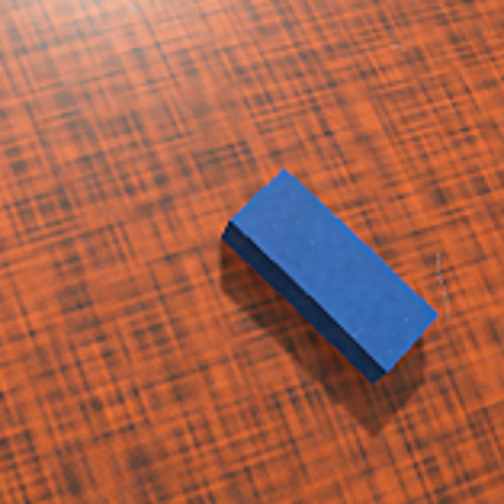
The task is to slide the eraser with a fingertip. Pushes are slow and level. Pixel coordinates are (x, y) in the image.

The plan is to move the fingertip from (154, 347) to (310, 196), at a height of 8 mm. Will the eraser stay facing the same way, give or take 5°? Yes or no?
No
